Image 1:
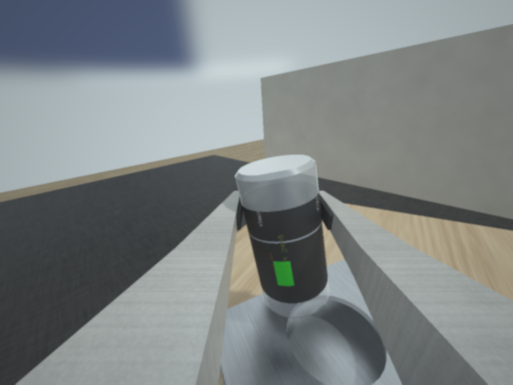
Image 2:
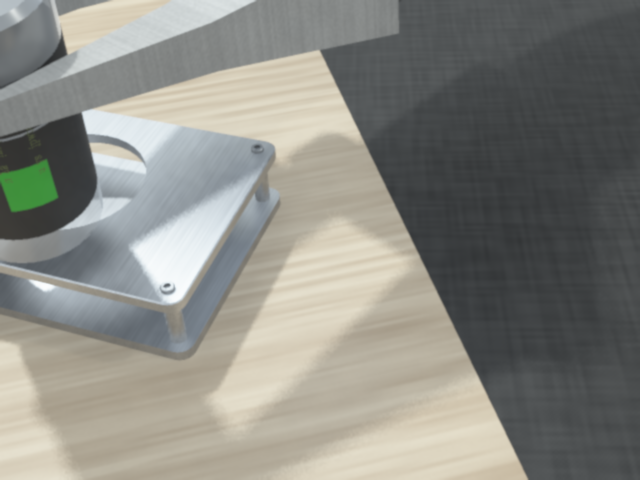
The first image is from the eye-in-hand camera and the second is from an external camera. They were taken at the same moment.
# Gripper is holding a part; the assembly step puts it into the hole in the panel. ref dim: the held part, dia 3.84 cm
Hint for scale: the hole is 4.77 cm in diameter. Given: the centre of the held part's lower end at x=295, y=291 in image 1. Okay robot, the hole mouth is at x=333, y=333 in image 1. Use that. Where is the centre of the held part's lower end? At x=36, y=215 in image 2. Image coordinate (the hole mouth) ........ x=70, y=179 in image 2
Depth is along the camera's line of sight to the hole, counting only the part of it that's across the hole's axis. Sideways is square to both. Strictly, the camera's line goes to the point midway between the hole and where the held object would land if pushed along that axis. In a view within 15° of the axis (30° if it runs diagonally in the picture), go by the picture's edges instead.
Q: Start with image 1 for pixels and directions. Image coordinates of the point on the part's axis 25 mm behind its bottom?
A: x=289, y=256
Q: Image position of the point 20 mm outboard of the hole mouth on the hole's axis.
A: x=336, y=304
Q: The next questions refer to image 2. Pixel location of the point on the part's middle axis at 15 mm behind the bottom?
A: x=24, y=179
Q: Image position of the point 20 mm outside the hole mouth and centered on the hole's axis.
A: x=55, y=127
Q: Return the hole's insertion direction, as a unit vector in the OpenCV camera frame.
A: [0.04, 0.73, 0.68]
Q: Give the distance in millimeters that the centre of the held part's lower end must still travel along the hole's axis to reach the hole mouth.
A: 7.7 mm
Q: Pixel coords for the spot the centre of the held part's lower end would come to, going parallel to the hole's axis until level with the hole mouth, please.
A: x=43, y=235
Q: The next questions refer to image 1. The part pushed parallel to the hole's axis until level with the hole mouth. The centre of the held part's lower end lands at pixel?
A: x=295, y=300
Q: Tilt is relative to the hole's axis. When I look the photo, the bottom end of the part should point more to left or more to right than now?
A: left
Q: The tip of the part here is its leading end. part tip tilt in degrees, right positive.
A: 8
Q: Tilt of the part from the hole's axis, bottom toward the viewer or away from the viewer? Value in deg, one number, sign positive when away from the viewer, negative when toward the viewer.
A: -1
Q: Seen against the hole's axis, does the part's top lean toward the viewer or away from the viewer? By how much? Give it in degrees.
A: 1 degree away
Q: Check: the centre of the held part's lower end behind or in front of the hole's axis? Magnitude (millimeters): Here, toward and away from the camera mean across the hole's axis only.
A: 15.5 mm behind
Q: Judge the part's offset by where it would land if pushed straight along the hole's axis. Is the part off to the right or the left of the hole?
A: It's off to the left.
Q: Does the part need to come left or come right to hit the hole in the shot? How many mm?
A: Right, 20.9 mm
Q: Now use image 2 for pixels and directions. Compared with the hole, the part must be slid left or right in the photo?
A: Right
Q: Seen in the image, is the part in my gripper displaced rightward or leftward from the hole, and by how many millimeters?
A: Leftward, 12.5 mm
